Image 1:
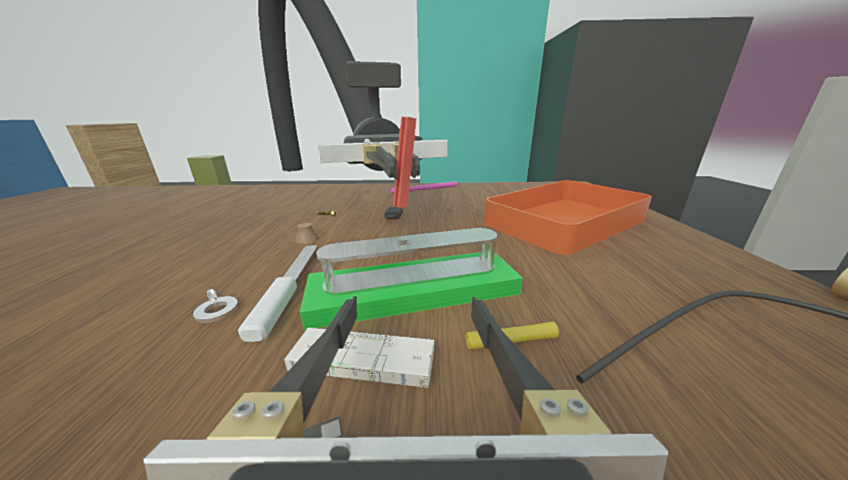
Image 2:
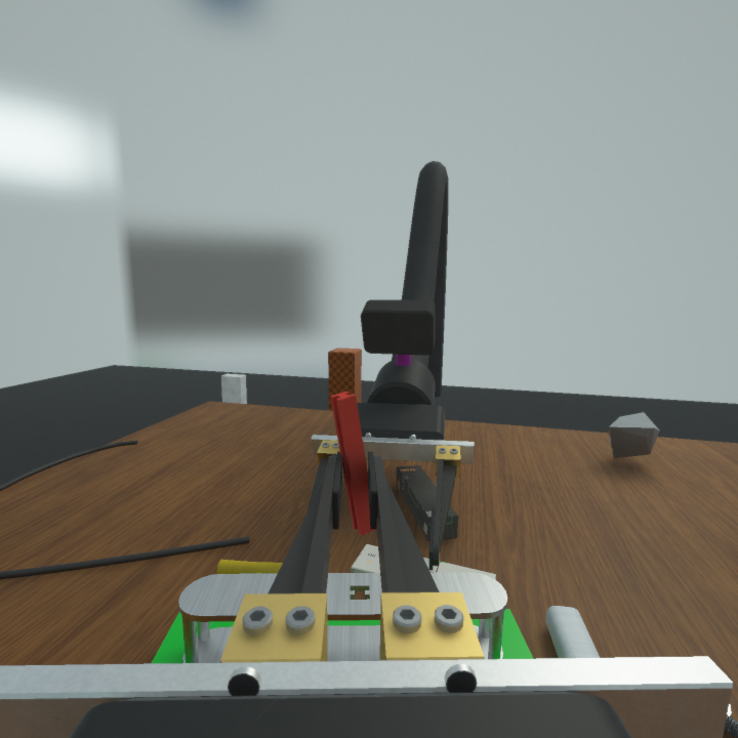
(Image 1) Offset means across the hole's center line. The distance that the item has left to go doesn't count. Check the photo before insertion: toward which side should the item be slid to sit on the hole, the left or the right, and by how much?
The right, 1.6 mm
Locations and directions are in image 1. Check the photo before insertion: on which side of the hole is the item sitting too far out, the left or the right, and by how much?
The left, 1.6 mm
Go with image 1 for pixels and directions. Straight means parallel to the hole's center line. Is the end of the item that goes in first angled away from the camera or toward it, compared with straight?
toward
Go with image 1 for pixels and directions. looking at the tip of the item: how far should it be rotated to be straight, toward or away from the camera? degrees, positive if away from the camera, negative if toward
+5°
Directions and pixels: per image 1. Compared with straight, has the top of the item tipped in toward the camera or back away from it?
It has tipped 5 degrees back away from the camera.
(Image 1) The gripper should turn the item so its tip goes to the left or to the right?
So the tip goes to the right.
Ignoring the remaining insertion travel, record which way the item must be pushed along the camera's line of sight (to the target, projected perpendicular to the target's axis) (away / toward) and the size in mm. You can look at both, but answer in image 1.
Away, 1.4 mm
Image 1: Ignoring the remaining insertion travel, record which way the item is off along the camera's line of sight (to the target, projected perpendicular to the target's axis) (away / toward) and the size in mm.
Toward, 1.4 mm
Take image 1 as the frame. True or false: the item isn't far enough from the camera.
True
